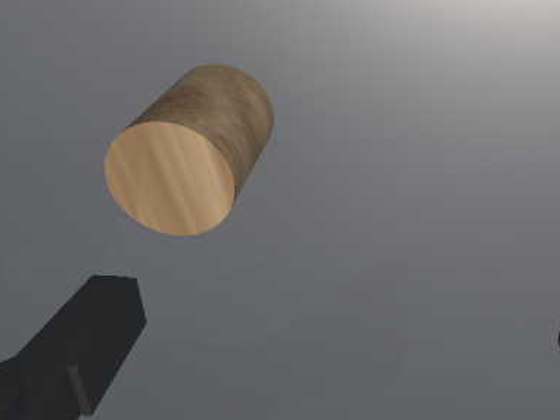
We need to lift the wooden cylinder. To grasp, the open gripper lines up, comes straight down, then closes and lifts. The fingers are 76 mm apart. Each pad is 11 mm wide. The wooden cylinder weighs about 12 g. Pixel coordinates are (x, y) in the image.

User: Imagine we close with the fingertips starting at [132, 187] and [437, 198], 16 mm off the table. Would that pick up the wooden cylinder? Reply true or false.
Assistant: false
